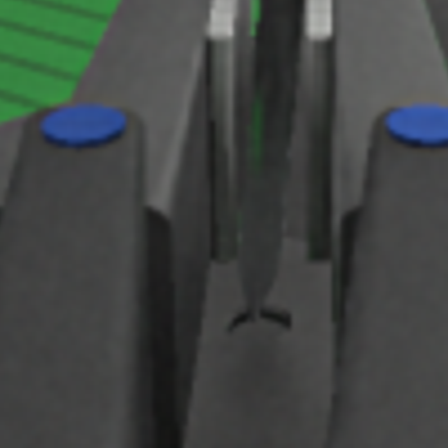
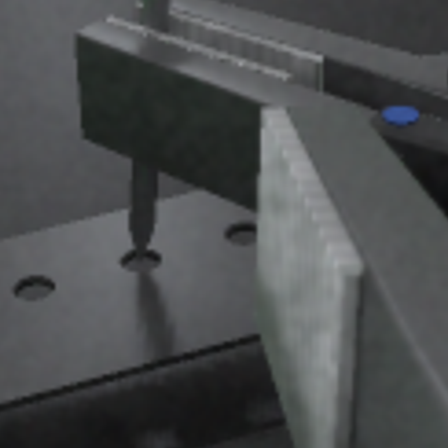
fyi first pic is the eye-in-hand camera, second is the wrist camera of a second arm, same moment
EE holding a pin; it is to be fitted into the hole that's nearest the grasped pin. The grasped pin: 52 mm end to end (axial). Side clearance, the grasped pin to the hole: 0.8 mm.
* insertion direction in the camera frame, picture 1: [0.03, 0.96, 0.29]
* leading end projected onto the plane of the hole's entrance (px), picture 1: (253, 323)
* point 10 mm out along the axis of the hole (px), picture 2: (136, 209)
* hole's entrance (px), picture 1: (258, 322)
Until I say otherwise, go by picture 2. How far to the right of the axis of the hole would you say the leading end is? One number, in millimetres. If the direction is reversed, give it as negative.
-0.2
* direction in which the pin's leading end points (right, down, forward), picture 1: [-0.09, 0.94, 0.34]
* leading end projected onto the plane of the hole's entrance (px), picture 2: (139, 262)
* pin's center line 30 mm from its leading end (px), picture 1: (276, 55)
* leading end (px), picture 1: (253, 321)
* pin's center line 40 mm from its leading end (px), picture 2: (153, 40)
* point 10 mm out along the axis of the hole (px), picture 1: (253, 234)
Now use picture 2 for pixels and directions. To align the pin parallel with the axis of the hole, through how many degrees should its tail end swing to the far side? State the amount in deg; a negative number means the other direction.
-2.7
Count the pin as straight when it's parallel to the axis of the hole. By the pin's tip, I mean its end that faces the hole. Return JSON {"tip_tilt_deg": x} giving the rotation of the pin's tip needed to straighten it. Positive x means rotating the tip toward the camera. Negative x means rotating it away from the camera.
{"tip_tilt_deg": -2.7}
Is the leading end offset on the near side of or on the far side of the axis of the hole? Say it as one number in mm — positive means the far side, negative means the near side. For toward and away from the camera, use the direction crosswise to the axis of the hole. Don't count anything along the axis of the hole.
-0.4
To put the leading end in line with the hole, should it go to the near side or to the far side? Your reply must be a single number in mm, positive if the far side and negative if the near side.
0.4
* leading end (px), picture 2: (139, 261)
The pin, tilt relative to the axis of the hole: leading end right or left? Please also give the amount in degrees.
left, 7.3°
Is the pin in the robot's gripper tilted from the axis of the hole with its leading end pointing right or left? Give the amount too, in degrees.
left, 7.3°
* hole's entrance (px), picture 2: (140, 260)
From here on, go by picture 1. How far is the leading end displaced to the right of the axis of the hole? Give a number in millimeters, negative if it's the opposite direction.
-0.5
